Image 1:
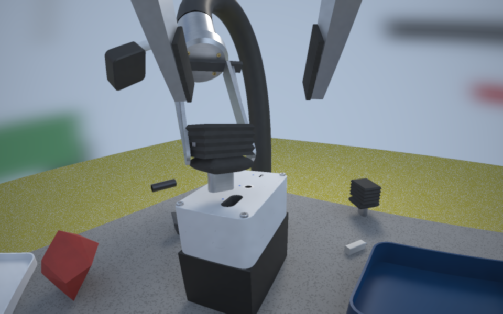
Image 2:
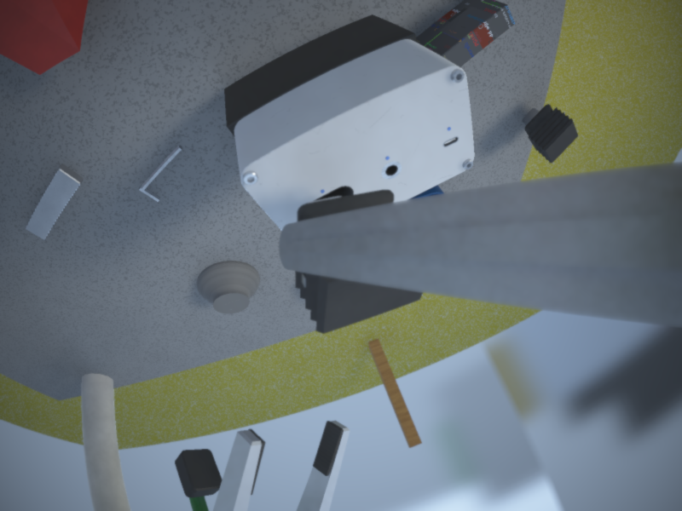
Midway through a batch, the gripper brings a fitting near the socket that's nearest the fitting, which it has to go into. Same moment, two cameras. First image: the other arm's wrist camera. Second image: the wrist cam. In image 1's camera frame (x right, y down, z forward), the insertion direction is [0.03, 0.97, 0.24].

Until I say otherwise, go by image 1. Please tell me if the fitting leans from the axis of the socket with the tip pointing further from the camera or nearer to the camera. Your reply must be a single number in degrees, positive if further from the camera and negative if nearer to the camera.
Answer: -8
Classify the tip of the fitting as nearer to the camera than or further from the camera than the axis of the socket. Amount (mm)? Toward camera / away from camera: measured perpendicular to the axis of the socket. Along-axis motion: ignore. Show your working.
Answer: Image 1: tip at (221,190), socket at (232,200)
Image 2: tip at (323,206), socket at (329,202)
Let g be the gap along the axis, d the offset away from image 1's camera, and s the offset to the right in image 1
s ≈ -8.4 mm
In image 1 it looks 9.0 mm out along the axis: 0.92 g + 0.39 d + 0.01 s = 9.0
In image 2 it looks -3.2 mm across the axis (right is positive): 0.83 d + 0.55 s = -3.2
Solving: g = 9.1 mm, d = 1.7 mm
Answer: 1.7 mm further
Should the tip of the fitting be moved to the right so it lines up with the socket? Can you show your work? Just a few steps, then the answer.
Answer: Tip at (221,190), socket at (232,200)
Gap along the axis ≈ 9.1 mm
Pushed straight in, it lands at (222,200)
Its miss has a component of 10.1 px to the left
Scale that way ≈ 1.2 px/mm
Offset = 10.1 / 1.2 = 8.4 mm
Answer: Yes
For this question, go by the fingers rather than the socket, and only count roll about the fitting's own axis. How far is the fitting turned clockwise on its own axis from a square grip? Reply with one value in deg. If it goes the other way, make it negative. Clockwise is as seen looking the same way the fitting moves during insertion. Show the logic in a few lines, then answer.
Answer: Across its tip, its midline runs from (209,192) to (232,188)
Square in the fingers, that would run from (208,191) to (234,189)
So it's rolled about 18° anticlockwise
Answer: -18
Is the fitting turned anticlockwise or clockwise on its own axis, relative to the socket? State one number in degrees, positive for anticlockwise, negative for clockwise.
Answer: -29
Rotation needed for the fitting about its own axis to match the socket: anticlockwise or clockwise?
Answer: Anticlockwise
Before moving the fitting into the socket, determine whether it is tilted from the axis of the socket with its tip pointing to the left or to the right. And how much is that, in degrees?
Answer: 2° left
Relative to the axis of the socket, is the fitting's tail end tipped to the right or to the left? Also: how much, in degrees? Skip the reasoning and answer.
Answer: 2° right
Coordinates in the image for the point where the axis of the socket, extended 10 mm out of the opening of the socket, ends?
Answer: (231,189)
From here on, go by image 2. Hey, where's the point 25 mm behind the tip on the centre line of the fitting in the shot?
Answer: (346,240)
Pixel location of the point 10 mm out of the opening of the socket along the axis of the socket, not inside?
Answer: (335,215)
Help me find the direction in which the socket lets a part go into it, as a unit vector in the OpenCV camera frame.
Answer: [-0.31, -0.75, 0.59]
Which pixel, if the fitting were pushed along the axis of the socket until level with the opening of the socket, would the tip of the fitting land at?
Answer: (318,194)
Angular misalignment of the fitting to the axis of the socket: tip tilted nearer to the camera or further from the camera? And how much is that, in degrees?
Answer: 3° further
